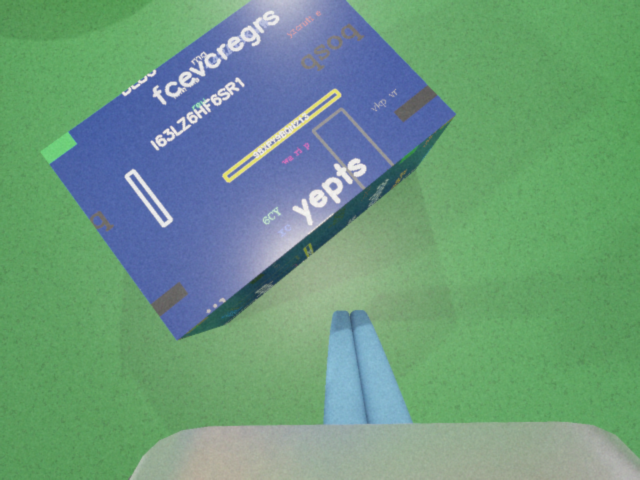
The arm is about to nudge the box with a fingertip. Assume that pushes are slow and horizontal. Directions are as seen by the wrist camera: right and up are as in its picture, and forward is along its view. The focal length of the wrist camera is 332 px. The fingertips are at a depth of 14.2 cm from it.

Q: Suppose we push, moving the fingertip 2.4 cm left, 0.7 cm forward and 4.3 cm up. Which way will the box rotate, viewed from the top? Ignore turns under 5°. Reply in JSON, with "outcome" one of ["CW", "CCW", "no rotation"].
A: {"outcome": "no rotation"}

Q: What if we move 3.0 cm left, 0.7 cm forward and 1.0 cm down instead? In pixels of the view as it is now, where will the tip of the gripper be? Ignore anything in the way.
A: (281, 339)

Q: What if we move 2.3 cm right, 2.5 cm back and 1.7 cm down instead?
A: (420, 385)

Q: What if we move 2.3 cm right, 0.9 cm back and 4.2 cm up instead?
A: (409, 219)
